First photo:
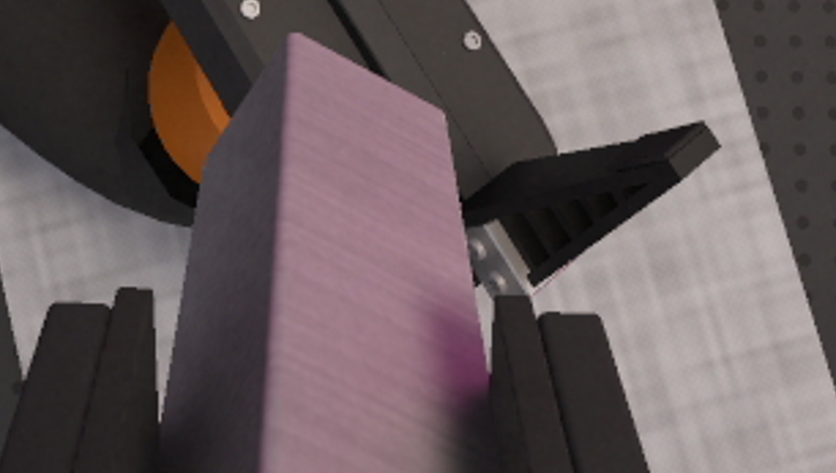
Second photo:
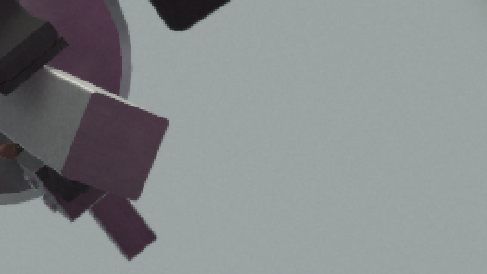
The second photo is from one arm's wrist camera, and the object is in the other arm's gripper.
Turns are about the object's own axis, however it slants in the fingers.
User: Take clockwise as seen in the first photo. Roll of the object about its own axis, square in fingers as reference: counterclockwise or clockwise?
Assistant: clockwise

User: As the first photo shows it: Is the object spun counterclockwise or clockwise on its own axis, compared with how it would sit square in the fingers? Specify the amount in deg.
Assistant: 31° clockwise

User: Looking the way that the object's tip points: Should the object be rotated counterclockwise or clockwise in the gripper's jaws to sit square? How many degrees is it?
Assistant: 31° counterclockwise
